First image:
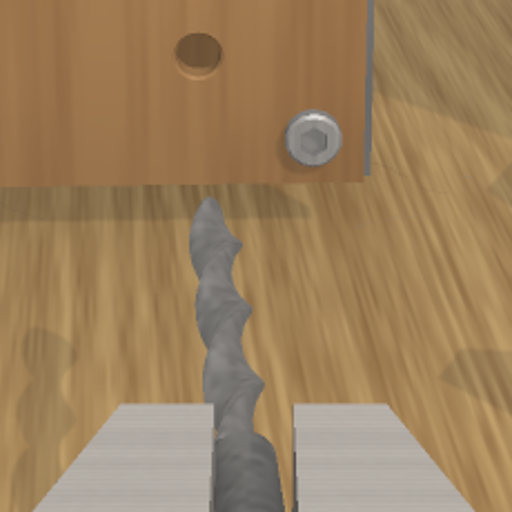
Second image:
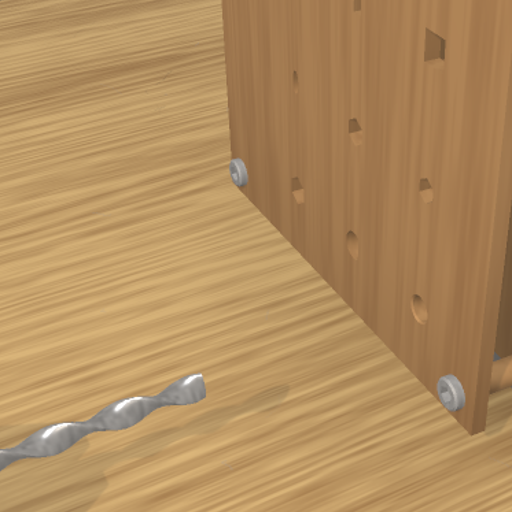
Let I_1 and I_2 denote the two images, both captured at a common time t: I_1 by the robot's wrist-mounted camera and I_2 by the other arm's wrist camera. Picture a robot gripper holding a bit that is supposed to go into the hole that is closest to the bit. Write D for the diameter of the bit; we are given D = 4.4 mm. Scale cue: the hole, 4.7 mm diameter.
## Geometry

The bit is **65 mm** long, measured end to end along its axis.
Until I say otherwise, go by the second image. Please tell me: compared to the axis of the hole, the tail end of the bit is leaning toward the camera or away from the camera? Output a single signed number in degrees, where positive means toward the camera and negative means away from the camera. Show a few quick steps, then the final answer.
Leading end at [202, 385]
20 mm back along its center line: [78, 430]
If it were straight, that would be at [76, 427]
The difference has a component of 0.6 px toward the camera
At about 1.02 px/mm, that's 0.6 / 1.02 = 0.6 mm
Its tail end leans asin(0.6 / 20) = 2° that way, so its leading end points away from the camera
So: 2
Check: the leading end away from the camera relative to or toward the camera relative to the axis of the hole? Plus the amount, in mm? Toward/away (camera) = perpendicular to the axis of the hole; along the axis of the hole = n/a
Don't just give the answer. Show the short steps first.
The second image: leading end at [202, 385], hole at [418, 309]
The first image: leading end at [212, 219], hole at [198, 56]
Let g be the gap along the axis, d the offset away from the second image's camera, and s the offset downward in the second image
s ≈ 0.7 mm
In the second image it looks 34.9 mm out along the axis: 0.89 g + 0.45 d = 34.9
In the first image it looks 1.1 mm across the axis (right is positive): -0.75 d + 0.66 s = 1.1
Solving: g = 39.6 mm, d = -0.9 mm
So: Toward, 0.9 mm
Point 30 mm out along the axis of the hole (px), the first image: [199, 173]
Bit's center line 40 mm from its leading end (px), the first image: [247, 493]
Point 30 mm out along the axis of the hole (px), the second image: [256, 362]
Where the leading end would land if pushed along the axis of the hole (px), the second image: [422, 312]
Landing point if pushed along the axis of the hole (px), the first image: [208, 56]
